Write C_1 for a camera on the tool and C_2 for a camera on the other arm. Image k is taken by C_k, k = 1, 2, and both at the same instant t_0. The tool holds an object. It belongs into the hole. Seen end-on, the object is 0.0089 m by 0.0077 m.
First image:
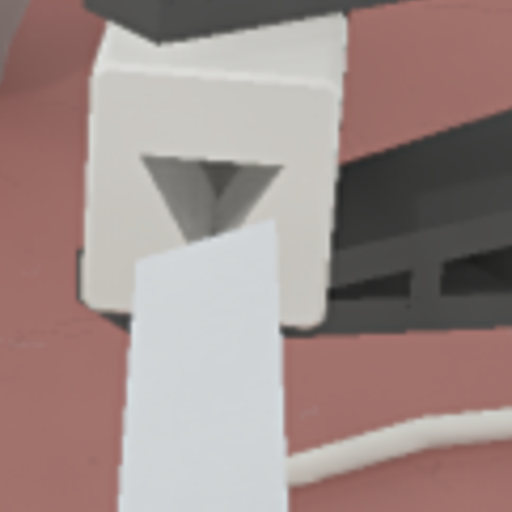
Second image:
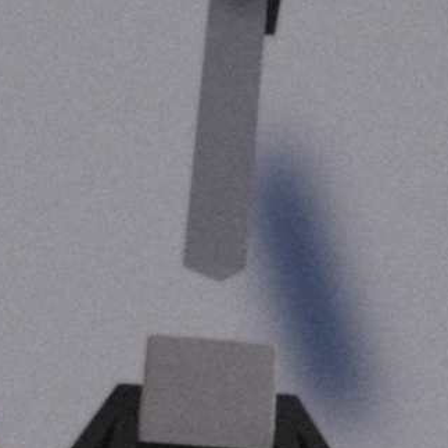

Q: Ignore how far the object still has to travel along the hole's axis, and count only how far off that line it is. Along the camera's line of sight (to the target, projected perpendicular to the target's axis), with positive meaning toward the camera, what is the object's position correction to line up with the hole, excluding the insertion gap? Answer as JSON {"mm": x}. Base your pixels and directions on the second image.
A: {"mm": -1.4}
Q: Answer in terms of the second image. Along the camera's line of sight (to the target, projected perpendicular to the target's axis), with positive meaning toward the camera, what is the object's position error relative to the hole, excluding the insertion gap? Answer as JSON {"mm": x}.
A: {"mm": 1.4}
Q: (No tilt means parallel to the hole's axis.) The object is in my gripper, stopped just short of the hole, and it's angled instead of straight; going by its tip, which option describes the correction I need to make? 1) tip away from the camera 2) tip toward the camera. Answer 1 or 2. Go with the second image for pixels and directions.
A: 2
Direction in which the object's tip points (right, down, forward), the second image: [-0.08, 0.96, -0.28]
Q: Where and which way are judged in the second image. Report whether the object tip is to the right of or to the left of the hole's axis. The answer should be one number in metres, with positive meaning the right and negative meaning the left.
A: -0.0003
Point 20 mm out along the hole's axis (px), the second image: (222, 219)
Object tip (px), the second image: (216, 273)
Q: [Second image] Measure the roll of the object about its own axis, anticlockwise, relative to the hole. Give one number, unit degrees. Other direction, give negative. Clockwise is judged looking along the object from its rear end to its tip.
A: 22
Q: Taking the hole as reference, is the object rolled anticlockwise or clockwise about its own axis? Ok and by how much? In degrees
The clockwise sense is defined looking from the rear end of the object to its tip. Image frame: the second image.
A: Anticlockwise, 22 degrees
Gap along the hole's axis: 0.0112 m
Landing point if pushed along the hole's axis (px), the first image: (231, 205)
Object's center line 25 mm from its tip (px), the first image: (218, 467)
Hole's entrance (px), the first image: (209, 199)
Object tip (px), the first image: (219, 276)
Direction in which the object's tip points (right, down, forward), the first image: [-0.01, -0.34, 0.94]
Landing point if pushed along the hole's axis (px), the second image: (210, 350)
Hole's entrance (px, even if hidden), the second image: (212, 352)
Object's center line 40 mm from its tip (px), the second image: (238, 21)
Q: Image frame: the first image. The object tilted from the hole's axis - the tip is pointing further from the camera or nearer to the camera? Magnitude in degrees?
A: Further, 1 degree
